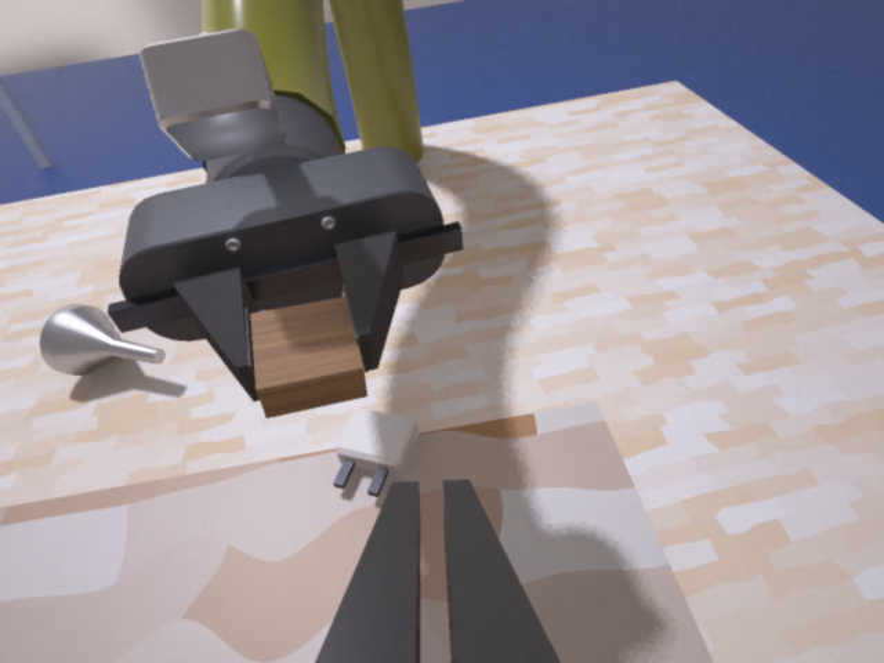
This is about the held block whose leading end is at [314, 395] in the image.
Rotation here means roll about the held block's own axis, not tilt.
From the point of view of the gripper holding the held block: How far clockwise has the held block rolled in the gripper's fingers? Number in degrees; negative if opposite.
-5
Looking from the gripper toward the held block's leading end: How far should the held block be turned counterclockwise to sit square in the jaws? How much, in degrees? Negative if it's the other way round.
-5
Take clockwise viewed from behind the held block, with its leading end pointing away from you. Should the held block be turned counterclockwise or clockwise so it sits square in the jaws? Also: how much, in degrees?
Clockwise, 5°
